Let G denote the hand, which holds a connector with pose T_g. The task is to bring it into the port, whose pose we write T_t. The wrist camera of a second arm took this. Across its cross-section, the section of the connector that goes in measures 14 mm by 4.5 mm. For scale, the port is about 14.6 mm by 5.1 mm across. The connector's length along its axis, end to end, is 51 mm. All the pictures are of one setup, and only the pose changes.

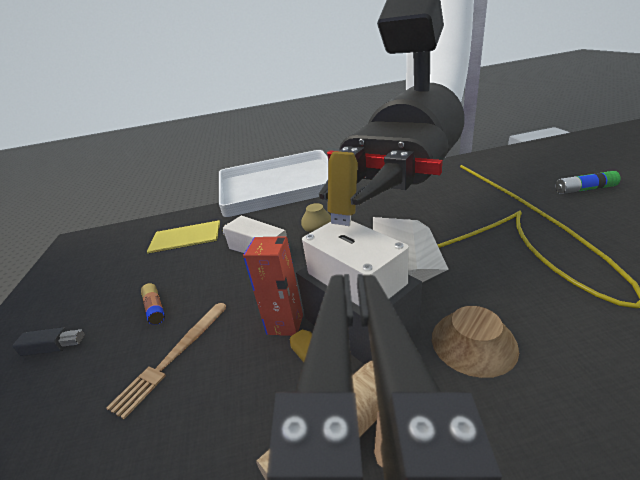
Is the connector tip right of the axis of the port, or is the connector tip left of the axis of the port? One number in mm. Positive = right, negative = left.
-3
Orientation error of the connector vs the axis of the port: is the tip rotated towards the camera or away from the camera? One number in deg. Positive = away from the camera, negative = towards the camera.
-7
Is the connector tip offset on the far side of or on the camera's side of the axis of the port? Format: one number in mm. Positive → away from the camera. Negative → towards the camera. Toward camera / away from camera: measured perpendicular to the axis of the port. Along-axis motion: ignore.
+6

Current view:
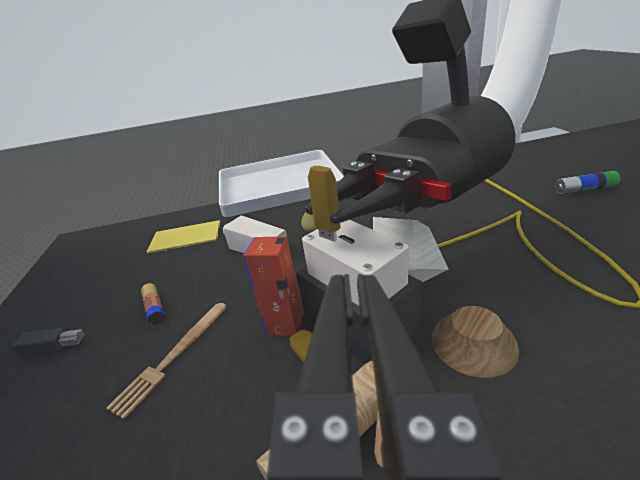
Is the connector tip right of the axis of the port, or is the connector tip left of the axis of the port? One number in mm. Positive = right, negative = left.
-12
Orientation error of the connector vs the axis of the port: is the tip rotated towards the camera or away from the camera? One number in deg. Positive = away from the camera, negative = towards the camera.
0
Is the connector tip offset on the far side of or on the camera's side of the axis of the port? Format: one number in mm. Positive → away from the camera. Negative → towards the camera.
-9
